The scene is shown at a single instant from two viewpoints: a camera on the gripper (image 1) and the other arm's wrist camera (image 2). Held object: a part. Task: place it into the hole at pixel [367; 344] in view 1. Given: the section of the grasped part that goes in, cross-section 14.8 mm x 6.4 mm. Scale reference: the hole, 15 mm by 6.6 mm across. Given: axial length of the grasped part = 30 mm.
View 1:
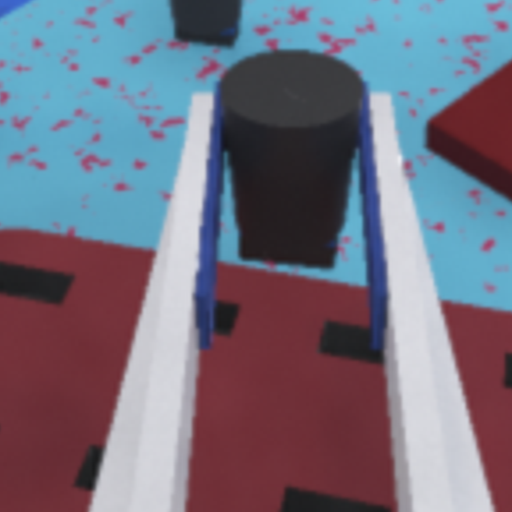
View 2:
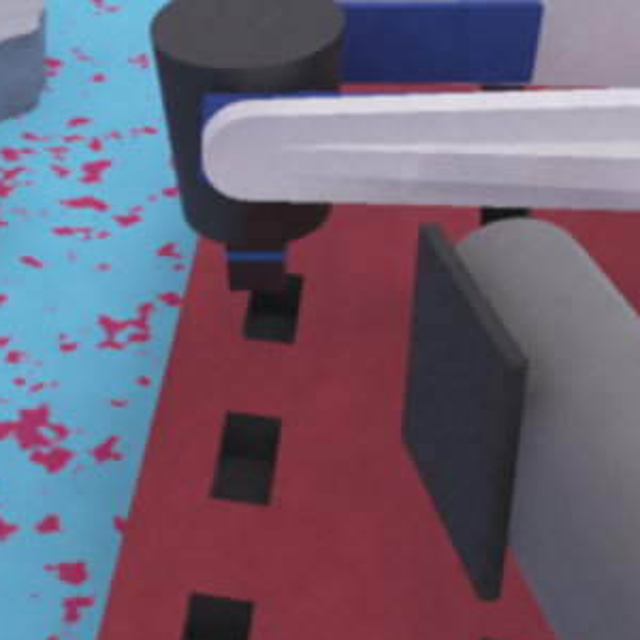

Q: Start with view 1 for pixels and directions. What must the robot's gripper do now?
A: Tilt the part's upper end 6.1° toward the camera, pivoting on its tip. Twist it 3.8° clockwise, as seen from its upper end. Shift the part 12.5 mm right and 3.4 mm toward the camera. Then slide it straight in.
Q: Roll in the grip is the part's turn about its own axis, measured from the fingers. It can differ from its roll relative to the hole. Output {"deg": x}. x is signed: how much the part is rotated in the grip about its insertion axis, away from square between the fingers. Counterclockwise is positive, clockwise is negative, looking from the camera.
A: {"deg": -8.5}
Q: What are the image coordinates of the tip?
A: x=289, y=251
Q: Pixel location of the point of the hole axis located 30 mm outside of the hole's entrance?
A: x=374, y=206
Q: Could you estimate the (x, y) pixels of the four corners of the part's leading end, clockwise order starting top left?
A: x=248, y=233, x=336, y=243, x=332, y=270, x=241, y=260
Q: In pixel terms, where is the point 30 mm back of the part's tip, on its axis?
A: x=291, y=87
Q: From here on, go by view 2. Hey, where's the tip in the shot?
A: x=259, y=255
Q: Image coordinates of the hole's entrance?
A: x=273, y=305
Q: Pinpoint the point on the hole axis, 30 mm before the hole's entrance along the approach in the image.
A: x=289, y=100
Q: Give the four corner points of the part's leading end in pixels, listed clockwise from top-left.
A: x=236, y=222, x=288, y=221, x=284, y=291, x=229, y=291
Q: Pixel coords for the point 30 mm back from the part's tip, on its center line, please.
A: x=246, y=24
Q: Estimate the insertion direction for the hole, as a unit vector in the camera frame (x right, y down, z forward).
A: [0.01, 0.85, 0.52]
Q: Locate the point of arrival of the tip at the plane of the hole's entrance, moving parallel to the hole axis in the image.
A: x=251, y=367
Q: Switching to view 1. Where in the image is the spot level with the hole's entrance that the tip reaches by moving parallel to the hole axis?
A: x=289, y=323
